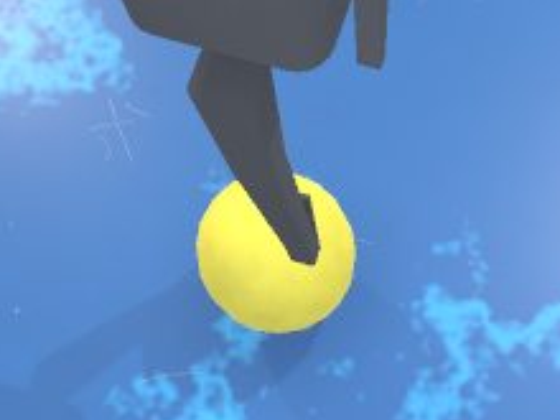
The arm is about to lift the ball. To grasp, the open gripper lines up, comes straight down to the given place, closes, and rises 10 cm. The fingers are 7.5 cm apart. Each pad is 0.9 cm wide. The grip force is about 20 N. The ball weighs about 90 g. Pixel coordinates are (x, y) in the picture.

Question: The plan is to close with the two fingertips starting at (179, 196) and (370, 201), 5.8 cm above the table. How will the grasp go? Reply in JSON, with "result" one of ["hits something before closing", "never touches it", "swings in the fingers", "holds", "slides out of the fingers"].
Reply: {"result": "slides out of the fingers"}
